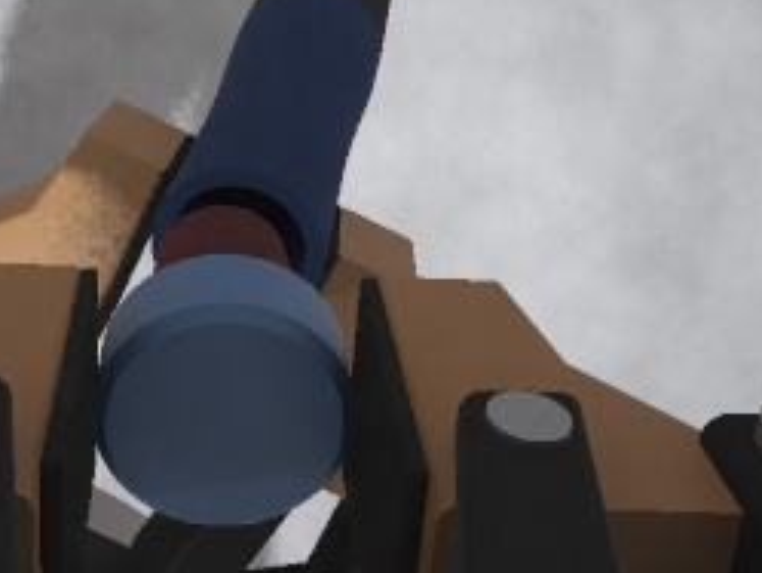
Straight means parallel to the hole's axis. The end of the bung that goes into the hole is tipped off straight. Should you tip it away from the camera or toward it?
toward

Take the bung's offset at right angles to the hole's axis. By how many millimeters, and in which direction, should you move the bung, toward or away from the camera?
3 mm away from the camera

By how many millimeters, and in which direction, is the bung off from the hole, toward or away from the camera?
3 mm toward the camera

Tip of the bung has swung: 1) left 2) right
1

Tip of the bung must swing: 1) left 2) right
2
